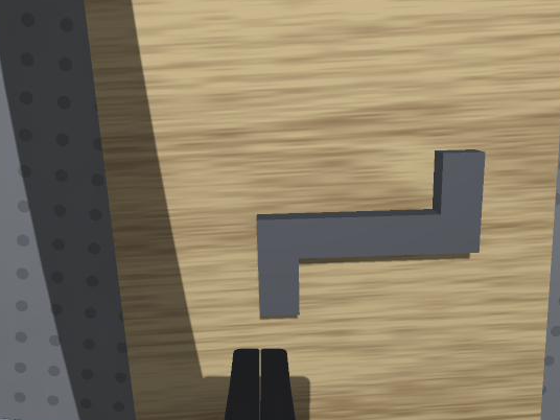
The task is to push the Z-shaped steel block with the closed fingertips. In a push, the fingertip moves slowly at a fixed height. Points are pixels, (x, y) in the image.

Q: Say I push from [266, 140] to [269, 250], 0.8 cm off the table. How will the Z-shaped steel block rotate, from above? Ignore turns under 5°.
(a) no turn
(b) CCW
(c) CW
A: b
